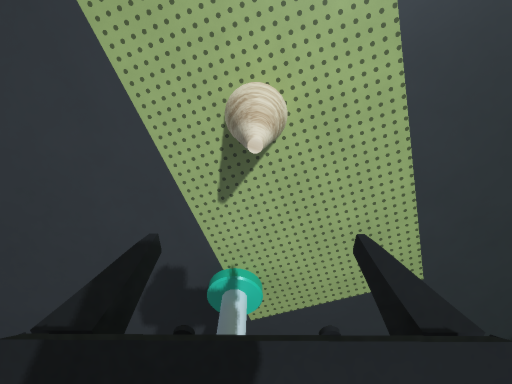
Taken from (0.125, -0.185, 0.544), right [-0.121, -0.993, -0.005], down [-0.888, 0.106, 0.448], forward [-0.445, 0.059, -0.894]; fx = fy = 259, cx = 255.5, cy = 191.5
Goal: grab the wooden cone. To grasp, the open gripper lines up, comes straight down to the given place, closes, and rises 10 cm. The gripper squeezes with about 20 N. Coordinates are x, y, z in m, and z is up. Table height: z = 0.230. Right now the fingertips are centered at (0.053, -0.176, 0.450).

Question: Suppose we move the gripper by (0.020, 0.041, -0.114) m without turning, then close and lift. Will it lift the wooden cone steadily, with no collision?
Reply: No
